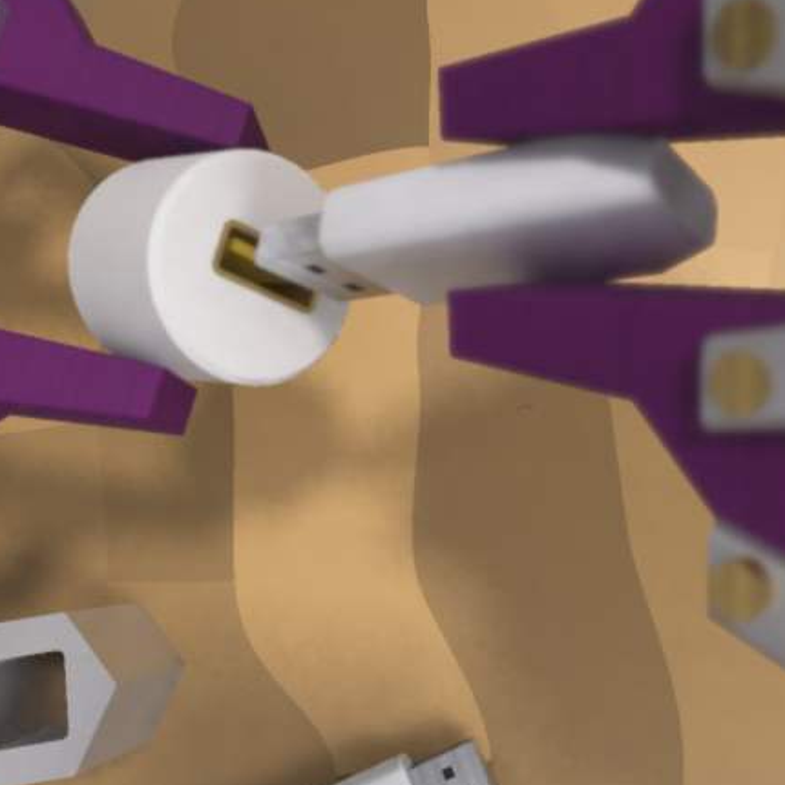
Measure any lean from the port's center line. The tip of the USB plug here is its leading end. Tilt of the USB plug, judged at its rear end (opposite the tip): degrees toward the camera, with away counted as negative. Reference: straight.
-3°
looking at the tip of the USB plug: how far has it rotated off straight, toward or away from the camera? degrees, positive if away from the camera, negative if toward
-3°
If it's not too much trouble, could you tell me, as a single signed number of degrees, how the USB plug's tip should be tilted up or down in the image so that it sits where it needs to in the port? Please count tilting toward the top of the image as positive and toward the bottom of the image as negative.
+7°
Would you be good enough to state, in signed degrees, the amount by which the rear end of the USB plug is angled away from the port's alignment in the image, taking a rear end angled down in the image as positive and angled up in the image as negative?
-7°
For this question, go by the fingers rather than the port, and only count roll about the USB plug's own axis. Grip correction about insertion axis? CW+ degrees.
-25°
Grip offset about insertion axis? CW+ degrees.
+25°
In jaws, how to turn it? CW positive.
-25°
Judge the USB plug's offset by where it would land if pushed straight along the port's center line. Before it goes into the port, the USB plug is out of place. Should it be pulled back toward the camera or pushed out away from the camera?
Pulled back
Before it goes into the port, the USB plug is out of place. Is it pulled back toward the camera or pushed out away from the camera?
Pushed out
